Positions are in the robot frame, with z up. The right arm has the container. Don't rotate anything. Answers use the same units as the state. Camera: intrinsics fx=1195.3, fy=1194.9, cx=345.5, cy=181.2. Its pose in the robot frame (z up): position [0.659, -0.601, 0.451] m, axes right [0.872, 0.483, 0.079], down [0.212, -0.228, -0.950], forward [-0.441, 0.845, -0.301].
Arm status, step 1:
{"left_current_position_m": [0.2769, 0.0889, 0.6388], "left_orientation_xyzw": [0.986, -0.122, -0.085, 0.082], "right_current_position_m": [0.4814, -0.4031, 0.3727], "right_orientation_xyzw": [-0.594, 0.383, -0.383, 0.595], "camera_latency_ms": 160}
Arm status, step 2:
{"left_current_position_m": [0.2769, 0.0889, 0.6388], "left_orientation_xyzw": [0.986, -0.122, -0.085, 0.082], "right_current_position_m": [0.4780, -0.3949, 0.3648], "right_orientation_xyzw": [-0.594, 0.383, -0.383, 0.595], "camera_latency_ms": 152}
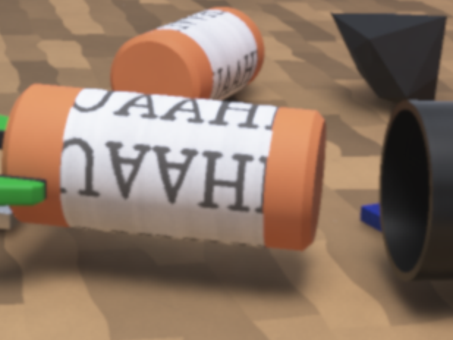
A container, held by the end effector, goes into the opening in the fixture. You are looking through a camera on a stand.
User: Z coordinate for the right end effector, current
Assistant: 0.3648 m
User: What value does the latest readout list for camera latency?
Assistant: 152 ms
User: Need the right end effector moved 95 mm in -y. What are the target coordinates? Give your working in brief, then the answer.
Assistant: Now at [0.4780, -0.3949, 0.3648]
Move by [0.0000, -0.0950, 0.0000]
x: 0.4780 + 0.0000 = 0.4780
y: -0.3949 - 0.0950 = -0.4899
z: 0.3648 + 0.0000 = 0.3648
Answer: [0.4780, -0.4899, 0.3648]
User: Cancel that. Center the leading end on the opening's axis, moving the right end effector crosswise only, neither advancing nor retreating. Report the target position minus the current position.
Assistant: [0.0048, -0.0052, 0.0002]
